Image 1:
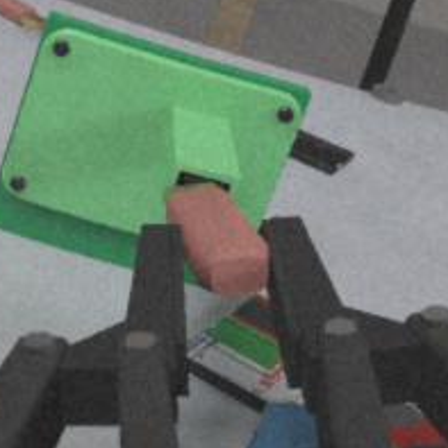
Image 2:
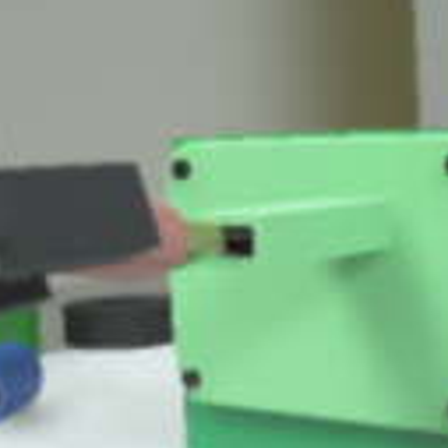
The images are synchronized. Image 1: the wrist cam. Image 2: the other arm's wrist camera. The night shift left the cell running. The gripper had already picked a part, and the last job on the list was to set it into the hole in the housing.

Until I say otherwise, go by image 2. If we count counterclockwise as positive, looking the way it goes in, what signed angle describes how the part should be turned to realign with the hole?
-20.3°
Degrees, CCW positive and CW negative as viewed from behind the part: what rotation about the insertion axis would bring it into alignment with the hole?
-20.3°
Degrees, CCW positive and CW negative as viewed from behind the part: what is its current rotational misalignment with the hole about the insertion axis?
20.3°
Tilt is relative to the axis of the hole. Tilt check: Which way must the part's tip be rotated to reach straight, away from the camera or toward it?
The tip must be rotated 7.0° toward the camera.
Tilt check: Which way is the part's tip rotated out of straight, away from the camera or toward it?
The tip is rotated 7.0° away from the camera.
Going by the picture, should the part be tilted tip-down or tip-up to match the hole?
tip-up
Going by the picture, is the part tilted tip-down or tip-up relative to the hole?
tip-down
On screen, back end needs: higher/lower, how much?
Lower, 9.6°
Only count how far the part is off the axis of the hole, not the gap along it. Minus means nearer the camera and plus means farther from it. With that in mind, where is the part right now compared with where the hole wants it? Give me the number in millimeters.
+3 mm
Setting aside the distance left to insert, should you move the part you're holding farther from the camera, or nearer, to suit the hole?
Nearer
